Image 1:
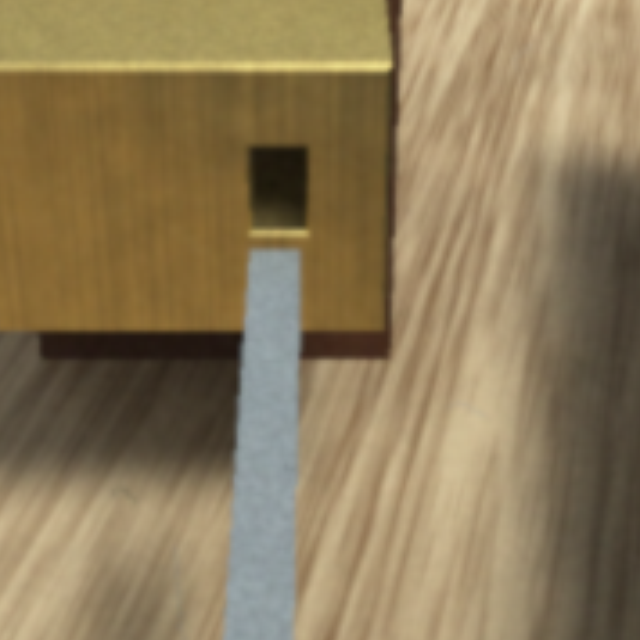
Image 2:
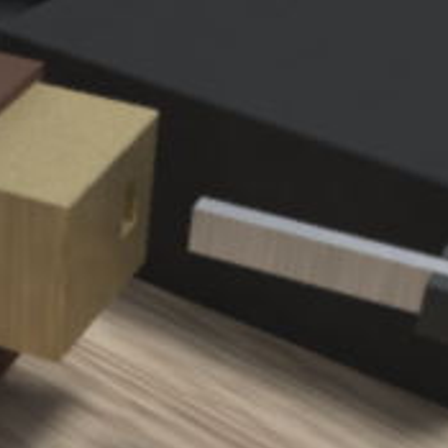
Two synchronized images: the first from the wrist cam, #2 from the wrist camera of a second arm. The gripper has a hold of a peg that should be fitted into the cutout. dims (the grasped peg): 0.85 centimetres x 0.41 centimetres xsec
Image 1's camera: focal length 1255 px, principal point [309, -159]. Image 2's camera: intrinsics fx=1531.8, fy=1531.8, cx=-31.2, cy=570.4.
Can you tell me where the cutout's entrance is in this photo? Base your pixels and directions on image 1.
[278, 190]
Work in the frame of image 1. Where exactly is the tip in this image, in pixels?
[275, 289]
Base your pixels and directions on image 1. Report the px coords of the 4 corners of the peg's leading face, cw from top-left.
[249, 249], [299, 249], [299, 328], [251, 328]
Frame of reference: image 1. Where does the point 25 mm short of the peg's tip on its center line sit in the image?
[264, 563]
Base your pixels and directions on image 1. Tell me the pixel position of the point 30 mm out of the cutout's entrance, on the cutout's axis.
[268, 462]
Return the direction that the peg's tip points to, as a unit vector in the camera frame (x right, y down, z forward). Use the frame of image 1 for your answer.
[0.00, -0.39, 0.92]
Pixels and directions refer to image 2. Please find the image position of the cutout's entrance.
[130, 205]
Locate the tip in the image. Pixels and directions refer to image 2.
[195, 224]
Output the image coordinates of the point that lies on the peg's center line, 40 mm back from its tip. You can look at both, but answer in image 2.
[418, 283]
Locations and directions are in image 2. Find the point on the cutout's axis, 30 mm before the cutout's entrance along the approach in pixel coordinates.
[290, 247]
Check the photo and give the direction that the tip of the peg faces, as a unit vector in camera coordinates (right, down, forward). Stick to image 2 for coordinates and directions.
[-0.88, -0.33, 0.34]
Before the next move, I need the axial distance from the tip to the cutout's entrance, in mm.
12 mm
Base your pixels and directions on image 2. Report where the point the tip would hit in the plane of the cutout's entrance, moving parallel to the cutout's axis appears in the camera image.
[130, 207]
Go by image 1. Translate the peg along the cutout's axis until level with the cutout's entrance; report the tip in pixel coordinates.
[278, 193]
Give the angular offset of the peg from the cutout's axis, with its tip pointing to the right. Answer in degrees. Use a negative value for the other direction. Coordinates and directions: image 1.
0
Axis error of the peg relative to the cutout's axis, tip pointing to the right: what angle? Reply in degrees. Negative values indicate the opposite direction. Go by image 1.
0
